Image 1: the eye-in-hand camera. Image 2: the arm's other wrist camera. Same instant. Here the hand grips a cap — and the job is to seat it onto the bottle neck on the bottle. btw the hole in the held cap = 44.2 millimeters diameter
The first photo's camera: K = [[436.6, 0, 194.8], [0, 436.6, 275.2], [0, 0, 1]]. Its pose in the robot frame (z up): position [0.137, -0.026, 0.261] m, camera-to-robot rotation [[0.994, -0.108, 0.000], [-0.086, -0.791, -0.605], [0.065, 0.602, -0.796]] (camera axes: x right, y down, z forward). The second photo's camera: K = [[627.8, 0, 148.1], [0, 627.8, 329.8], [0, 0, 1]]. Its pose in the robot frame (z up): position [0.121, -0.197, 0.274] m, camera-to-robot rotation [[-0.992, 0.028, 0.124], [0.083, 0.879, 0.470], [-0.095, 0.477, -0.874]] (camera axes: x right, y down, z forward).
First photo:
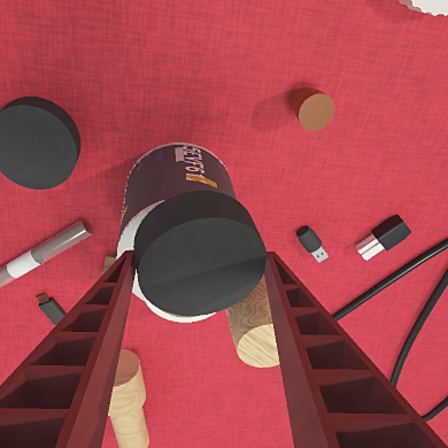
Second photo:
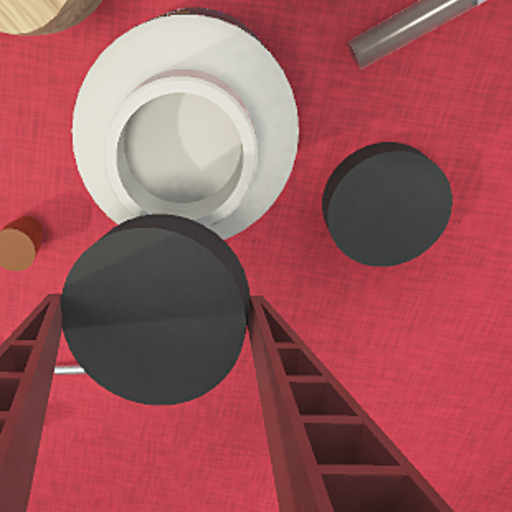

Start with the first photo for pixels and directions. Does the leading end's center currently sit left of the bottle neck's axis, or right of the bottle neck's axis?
Right

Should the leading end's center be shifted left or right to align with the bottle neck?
Left

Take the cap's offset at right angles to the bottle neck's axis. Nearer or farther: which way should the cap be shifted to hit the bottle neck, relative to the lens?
Farther

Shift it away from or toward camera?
Away

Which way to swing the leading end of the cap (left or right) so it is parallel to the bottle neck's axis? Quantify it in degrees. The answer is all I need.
Right, 6 degrees

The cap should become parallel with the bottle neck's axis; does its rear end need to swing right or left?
Left

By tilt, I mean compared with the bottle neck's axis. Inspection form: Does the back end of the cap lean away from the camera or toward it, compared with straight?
The back end leans 7° away from the camera.

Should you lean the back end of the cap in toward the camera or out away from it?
toward
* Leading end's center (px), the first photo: (195, 242)
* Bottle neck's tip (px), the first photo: (187, 290)
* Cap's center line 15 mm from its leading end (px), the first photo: (202, 267)
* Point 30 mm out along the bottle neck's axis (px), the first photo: (190, 335)
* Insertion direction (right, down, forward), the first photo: [-0.07, -0.60, 0.80]
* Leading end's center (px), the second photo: (163, 299)
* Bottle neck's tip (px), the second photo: (179, 160)
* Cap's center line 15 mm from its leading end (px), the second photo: (151, 318)
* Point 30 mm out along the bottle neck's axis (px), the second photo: (172, 191)
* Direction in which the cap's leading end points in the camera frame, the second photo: [0.21, -0.37, 0.91]
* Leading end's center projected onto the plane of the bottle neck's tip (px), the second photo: (166, 279)
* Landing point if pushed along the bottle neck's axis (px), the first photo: (192, 224)
